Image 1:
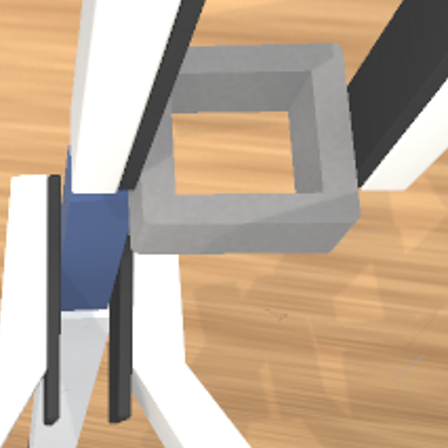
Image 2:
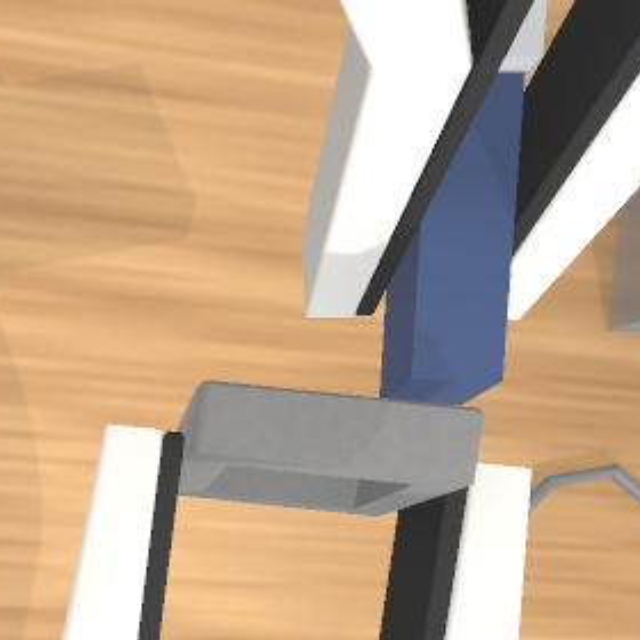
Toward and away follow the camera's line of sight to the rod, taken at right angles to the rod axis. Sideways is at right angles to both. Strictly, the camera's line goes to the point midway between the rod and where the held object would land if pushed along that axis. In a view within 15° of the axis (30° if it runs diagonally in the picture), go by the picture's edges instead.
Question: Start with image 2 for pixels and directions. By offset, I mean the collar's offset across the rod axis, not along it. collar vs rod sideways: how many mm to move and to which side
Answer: 9.7 mm, right

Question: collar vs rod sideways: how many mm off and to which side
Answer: 9.7 mm, left

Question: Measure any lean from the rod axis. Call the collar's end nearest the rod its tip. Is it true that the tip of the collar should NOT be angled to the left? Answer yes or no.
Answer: no

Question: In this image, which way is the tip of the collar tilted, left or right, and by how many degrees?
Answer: Right, 4.6 degrees

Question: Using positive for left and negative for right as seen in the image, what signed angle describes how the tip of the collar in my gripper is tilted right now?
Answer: -4.6°

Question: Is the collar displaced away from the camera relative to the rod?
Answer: No

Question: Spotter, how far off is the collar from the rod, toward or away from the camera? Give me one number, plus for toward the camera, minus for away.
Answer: +6.9 mm
